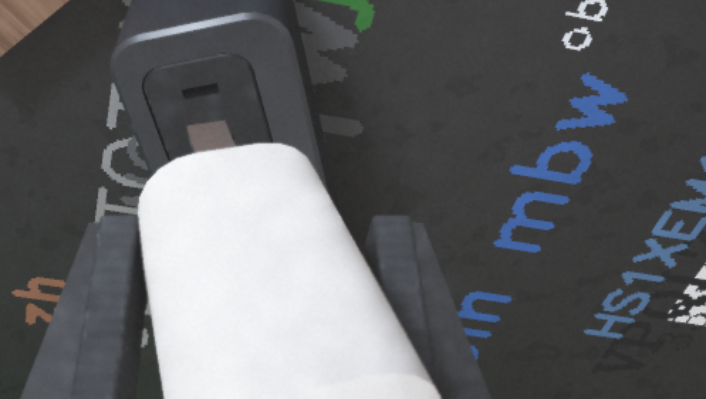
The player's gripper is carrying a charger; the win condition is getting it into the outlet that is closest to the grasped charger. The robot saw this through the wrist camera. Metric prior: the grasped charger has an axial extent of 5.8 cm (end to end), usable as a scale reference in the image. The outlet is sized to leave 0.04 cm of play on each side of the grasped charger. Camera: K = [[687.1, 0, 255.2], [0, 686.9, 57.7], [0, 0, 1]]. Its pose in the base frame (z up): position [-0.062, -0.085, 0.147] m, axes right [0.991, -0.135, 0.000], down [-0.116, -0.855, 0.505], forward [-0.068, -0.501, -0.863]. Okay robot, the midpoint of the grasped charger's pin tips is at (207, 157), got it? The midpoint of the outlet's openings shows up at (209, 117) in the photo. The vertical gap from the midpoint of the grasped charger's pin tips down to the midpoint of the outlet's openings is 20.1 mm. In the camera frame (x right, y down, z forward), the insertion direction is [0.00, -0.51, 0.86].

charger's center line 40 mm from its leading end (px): (272, 352)
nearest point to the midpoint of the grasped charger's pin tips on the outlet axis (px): (202, 185)
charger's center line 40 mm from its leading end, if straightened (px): (186, 372)
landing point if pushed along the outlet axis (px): (213, 91)

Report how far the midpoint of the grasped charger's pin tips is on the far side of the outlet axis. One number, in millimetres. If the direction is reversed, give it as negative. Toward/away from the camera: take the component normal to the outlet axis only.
-6.2

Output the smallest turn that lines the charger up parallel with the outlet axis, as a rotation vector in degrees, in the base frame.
[1, -15, 0]

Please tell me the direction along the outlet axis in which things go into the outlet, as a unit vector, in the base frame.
[0.00, 0.00, -1.00]

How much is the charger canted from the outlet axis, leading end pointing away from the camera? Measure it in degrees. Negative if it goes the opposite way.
4.4

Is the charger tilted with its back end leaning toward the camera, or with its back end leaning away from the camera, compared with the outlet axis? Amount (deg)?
toward, 4.4 deg

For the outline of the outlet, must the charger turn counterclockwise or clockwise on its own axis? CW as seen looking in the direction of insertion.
counterclockwise

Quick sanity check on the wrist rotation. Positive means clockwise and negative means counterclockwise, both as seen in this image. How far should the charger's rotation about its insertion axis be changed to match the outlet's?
-13.0°

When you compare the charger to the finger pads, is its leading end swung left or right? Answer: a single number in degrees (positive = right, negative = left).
-14.6

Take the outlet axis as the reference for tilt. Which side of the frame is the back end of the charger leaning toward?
Right
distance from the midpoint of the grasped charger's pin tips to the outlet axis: 6.2 mm
